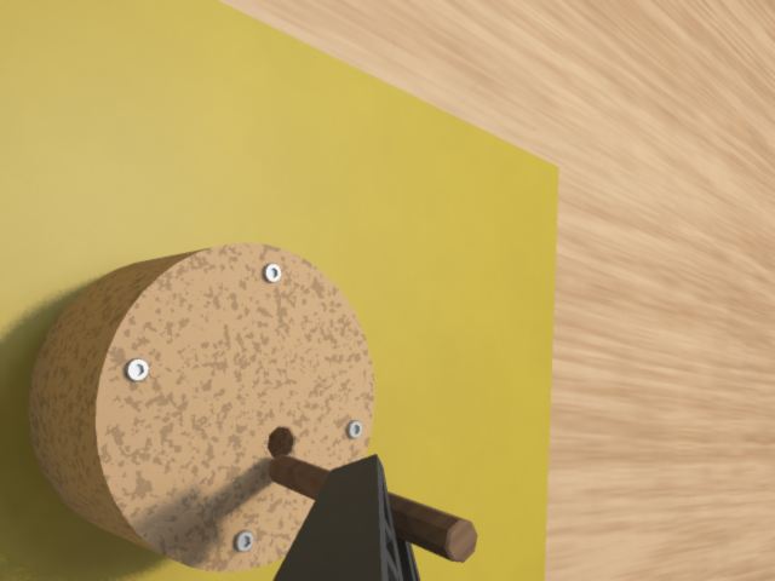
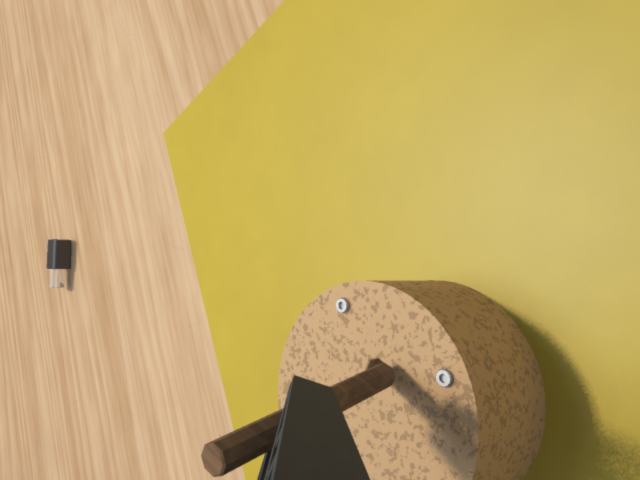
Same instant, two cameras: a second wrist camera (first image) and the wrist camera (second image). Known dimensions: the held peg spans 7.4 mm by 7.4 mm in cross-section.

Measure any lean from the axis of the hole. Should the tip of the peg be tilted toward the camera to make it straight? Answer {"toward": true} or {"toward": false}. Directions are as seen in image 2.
{"toward": true}

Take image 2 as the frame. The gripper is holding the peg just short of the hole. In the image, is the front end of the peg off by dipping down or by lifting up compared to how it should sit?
up

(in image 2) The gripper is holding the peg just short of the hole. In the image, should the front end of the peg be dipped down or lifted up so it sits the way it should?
down

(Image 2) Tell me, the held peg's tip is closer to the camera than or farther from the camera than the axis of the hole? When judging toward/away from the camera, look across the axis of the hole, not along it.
Closer

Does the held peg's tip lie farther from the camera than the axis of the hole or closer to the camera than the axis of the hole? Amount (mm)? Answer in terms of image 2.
Closer, 7 mm

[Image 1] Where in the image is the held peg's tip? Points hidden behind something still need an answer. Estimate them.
(280, 468)

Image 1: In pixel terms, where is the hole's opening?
(281, 443)

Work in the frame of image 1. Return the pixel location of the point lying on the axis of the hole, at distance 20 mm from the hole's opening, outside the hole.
(327, 450)

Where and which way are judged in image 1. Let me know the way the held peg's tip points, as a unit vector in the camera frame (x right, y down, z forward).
[-0.56, 0.04, 0.83]

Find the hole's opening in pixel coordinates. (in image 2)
(376, 371)

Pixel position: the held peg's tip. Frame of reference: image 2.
(385, 374)

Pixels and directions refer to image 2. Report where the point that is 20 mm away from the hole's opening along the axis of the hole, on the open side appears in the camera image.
(336, 379)

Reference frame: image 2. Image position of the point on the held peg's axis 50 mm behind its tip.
(285, 424)

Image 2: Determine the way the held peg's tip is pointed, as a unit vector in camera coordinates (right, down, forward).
[0.60, -0.07, 0.79]

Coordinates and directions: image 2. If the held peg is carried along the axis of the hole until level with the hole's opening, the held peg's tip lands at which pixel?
(392, 373)

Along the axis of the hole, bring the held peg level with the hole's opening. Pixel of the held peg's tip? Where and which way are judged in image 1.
(272, 466)

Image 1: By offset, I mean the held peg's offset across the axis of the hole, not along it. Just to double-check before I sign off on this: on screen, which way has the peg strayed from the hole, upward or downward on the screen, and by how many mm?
Downward, 7 mm
